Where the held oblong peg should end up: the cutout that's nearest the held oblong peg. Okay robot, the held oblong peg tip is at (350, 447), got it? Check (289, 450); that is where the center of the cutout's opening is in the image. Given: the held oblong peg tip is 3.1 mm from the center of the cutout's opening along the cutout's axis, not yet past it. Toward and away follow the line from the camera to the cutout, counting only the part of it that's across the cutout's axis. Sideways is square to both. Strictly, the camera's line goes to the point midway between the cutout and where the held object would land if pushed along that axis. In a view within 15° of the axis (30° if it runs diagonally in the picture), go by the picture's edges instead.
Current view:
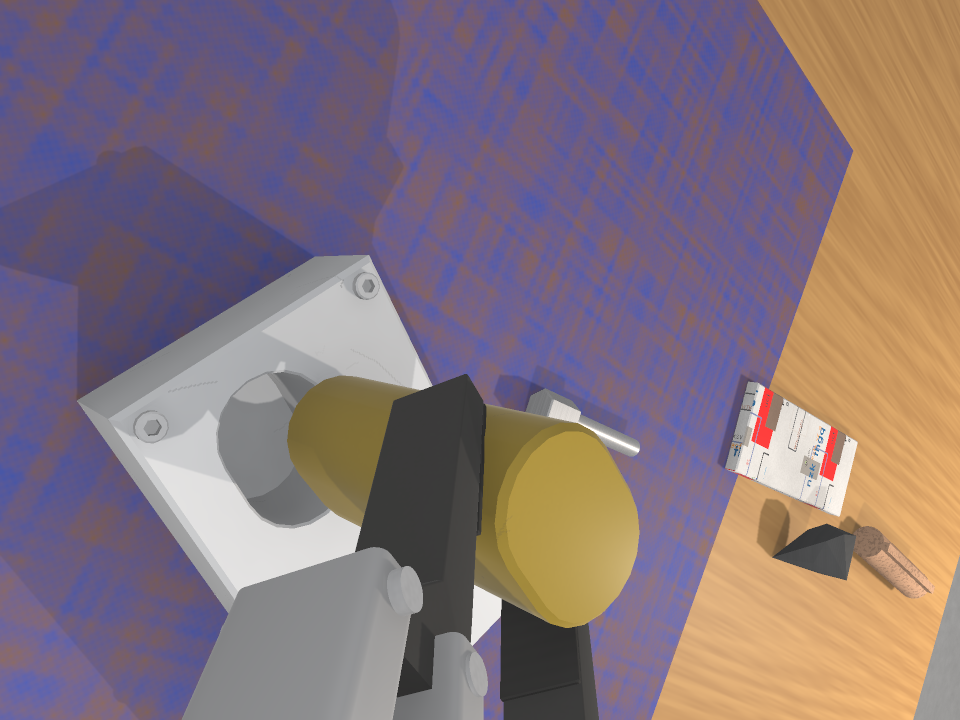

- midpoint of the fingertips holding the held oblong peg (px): (494, 491)
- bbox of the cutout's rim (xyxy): [219, 373, 350, 525]
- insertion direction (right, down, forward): [-0.62, -0.09, 0.78]
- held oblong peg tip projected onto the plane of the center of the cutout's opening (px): (344, 445)
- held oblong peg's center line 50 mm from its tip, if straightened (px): (483, 494)
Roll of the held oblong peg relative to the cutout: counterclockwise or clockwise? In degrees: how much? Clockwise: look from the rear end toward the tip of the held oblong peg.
counterclockwise, 8 degrees
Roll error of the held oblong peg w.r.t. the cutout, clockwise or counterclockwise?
counterclockwise
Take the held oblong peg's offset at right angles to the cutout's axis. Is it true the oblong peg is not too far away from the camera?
No
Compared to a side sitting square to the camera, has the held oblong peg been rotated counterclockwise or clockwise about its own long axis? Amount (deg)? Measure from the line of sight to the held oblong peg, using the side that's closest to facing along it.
clockwise, 28 degrees
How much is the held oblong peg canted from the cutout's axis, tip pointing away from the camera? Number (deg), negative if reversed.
0
